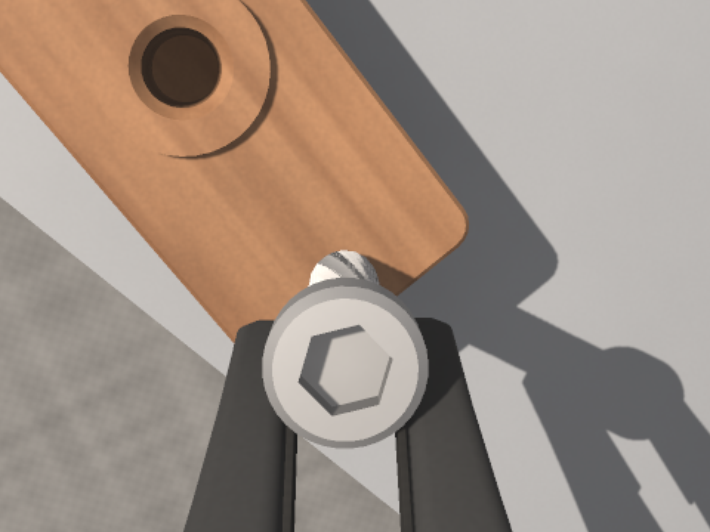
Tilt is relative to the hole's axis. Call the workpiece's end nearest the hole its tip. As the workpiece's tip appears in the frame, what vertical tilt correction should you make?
Tip tilted up
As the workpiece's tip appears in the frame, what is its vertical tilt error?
Tip tilted down
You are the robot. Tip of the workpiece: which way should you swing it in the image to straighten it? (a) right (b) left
b
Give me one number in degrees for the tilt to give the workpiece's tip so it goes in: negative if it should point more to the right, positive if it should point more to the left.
+7°
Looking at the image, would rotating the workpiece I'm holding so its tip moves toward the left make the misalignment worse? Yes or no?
No
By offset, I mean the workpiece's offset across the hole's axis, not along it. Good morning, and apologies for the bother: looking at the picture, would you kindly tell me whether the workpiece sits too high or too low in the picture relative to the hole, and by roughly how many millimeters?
Too low, by 30.4 mm
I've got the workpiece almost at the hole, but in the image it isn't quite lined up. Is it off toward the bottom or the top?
bottom
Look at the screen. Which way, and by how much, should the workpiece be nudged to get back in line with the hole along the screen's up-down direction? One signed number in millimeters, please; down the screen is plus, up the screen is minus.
-30.4 mm
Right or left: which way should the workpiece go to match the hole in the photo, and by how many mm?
Left, 22.0 mm
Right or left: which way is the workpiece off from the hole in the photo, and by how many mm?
Right, 22.0 mm
